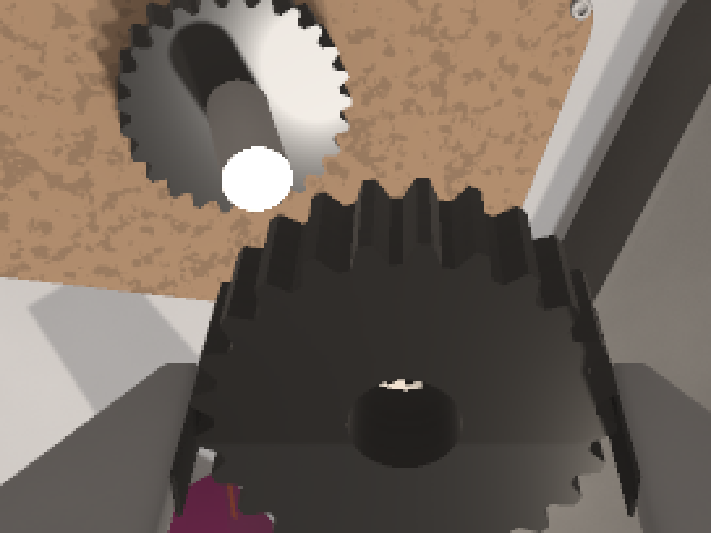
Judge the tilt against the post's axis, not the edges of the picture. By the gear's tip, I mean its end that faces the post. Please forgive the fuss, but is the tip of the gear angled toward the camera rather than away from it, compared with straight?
No
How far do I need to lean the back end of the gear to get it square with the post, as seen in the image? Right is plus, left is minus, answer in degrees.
14°
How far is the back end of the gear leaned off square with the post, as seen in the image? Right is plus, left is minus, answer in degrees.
-14°
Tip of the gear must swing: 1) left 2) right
1
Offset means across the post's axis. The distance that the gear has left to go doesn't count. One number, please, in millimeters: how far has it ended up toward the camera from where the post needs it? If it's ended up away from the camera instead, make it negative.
+6 mm
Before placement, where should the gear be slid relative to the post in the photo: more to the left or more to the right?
It should be slid more to the left.
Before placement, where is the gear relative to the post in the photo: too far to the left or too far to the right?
It's too far to the right.
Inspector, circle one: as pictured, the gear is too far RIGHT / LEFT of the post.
Right
